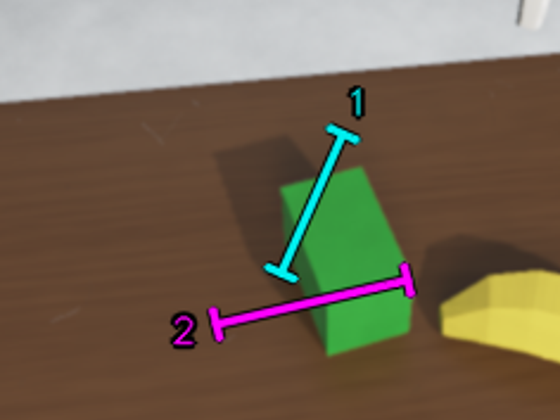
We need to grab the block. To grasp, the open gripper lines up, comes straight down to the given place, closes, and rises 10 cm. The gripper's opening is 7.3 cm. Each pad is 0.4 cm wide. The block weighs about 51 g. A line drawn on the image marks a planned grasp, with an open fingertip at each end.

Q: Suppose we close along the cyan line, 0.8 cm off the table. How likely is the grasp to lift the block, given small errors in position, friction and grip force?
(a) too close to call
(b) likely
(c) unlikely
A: c
